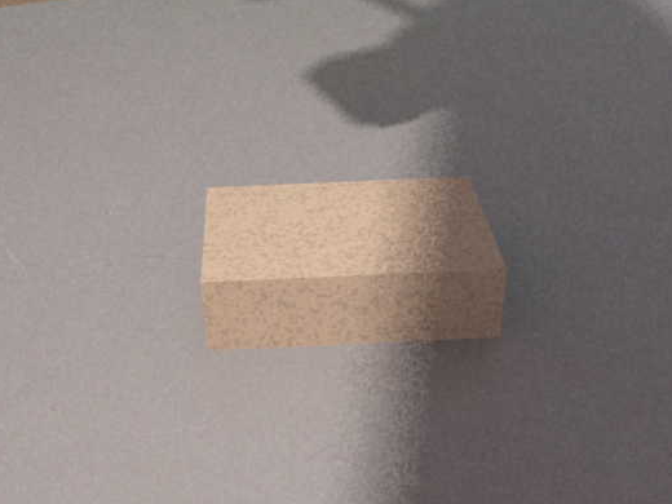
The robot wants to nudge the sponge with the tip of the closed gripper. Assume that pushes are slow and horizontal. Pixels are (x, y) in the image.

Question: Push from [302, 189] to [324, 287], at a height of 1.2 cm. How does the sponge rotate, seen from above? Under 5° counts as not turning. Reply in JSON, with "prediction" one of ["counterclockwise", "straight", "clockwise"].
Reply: {"prediction": "counterclockwise"}
